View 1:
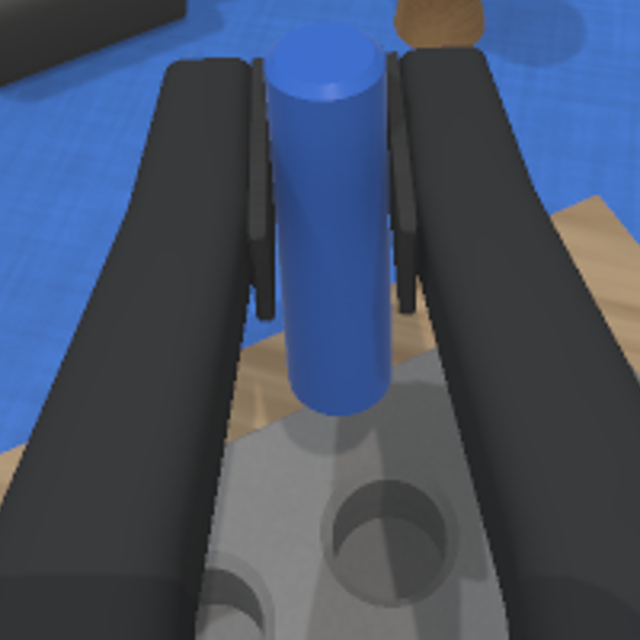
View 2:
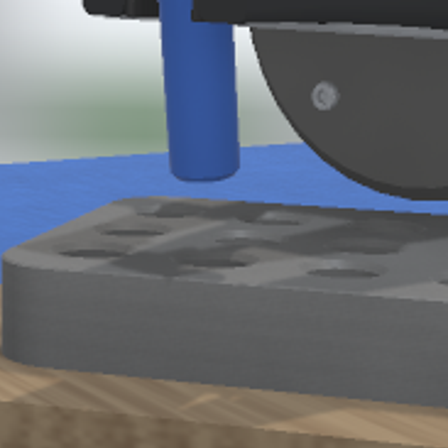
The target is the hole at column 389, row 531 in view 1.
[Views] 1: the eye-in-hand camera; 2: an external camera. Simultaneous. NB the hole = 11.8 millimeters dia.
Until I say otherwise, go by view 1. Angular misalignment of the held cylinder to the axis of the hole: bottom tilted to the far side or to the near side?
Near side
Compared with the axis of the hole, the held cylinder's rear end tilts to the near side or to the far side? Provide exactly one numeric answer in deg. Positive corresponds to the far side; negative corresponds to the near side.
8.1
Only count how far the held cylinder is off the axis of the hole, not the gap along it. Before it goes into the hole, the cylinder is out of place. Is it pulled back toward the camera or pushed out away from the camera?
Pushed out
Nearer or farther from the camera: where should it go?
nearer
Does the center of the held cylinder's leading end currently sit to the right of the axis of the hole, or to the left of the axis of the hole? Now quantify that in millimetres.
Left, 4.5 mm
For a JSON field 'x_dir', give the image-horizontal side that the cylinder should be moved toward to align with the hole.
right
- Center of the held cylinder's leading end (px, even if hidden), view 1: (340, 376)
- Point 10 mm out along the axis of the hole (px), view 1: (389, 481)
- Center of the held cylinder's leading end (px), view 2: (205, 175)
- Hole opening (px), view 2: (215, 258)
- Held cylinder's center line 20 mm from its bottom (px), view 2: (197, 37)
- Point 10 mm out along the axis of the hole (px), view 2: (217, 194)
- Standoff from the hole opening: 14.3 mm
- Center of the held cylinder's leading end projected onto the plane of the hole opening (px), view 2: (202, 270)
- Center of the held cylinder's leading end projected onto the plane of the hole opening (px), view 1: (343, 451)
